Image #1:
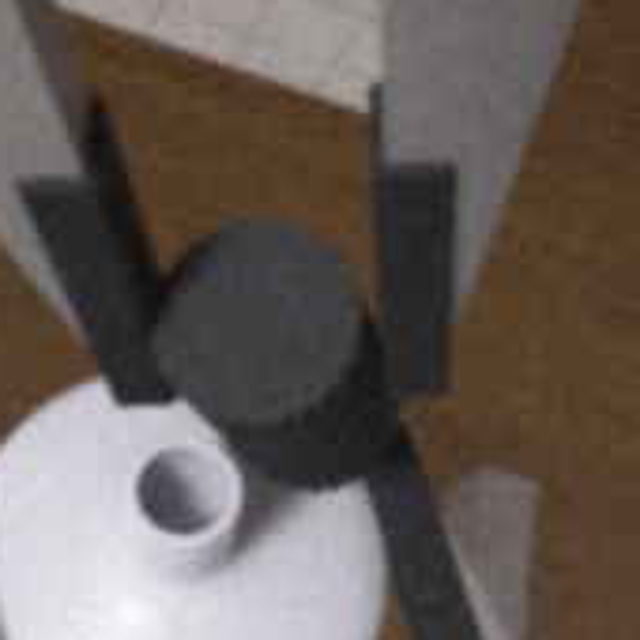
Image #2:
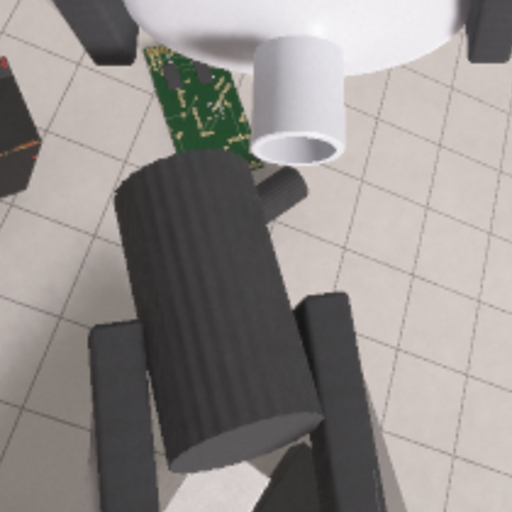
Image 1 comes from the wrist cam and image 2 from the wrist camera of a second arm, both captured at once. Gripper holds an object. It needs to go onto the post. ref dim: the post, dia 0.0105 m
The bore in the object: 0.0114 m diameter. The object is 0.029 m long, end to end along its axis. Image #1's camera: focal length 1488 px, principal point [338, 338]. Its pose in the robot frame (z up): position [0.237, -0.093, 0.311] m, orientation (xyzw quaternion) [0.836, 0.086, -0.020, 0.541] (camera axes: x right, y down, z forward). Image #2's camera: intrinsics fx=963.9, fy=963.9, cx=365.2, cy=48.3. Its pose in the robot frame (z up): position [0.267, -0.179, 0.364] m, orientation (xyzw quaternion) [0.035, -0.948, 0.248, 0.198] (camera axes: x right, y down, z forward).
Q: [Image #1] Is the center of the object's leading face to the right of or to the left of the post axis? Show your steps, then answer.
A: Leading end at [316, 409], post at [184, 490]
Gap along the axis ≈ 2.6 mm
Pushed straight on, it lands at [313, 420]
Its miss has a component of 112.9 px to the right
Scale that way ≈ 10.93 px/mm
Offset = 112.9 / 10.93 = 10.3 mm
Final answer: right
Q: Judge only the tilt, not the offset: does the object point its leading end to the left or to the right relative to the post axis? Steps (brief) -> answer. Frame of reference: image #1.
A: Leading end at [316, 409]
20 mm back along its center line: [277, 352]
If it were straight, that would be at [345, 308]
The difference has a component of 58.2 px to the left
At about 12.63 px/mm, that's 58.2 / 12.63 = 4.6 mm
Its tail end leans asin(4.6 / 20) = 13° that way, so its leading end points to the right
Final answer: right
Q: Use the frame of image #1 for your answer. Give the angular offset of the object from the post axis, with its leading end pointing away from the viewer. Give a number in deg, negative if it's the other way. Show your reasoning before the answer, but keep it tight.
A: Leading end at [316, 409]
20 mm back along its center line: [277, 352]
If it were straight, that would be at [345, 308]
The difference has a component of 50.5 px toward the viewer
At about 11.2 px/mm, that's 50.5 / 11.2 = 4.5 mm
Its tail end leans asin(4.5 / 20) = 13° that way, so its leading end points away from the viewer
Final answer: 13
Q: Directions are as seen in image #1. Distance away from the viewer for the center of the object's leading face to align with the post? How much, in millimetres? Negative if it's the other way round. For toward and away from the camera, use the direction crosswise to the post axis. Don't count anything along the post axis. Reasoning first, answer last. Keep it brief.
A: Image #1: leading end at [316, 409], post at [184, 490]
Image #2: leading end at [182, 185], post at [297, 150]
Let g be the gap along the axis, d the offset away from image #1's camera, and s the offset to the right in image #1
s ≈ 10.3 mm
In image #1 it looks 8.4 mm out along the axis: 0.35 g + 0.93 d - 0.1 s = 8.4
In image #2 it looks 4.1 mm out along the axis: 0.94 g + 0.32 d - 0.13 s = 4.1
Solving: g = 2.7 mm, d = 9.1 mm
Final answer: -9.1
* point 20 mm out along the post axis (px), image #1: [193, 399]
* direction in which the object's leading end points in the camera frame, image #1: [0.14, 0.27, 0.95]
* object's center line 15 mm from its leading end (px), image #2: [213, 308]
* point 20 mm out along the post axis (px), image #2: [293, 334]
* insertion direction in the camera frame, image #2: [-0.01, -0.90, 0.44]
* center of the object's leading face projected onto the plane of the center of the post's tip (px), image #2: [184, 163]
